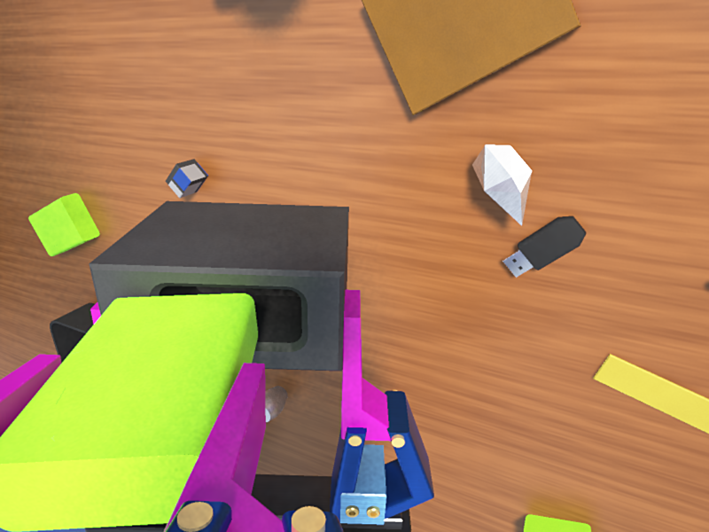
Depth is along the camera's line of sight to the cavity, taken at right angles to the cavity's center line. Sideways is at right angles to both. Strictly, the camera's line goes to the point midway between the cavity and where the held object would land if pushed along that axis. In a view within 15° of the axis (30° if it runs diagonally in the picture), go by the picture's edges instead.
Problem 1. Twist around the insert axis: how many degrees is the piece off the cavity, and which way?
3°, counterclockwise
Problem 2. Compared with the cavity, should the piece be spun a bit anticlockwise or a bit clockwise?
clockwise
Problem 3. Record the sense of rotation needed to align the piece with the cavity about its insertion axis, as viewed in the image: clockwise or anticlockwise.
clockwise
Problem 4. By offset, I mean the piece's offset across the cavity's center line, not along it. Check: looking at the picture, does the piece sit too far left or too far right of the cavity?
Too far left
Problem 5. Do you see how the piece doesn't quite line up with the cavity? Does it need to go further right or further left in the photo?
It needs to go further right.
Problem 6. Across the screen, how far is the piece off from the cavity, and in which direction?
11 mm to the left
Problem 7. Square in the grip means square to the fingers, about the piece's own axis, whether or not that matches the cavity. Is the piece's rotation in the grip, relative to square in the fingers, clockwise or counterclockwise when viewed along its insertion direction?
Counterclockwise
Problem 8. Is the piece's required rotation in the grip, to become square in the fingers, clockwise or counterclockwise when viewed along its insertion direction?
Clockwise
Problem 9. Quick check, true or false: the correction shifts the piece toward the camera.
True
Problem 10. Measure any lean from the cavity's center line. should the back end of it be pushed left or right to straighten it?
left
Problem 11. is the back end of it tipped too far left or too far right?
right
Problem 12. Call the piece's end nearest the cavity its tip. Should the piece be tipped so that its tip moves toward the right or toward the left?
Its tip should move toward the right.
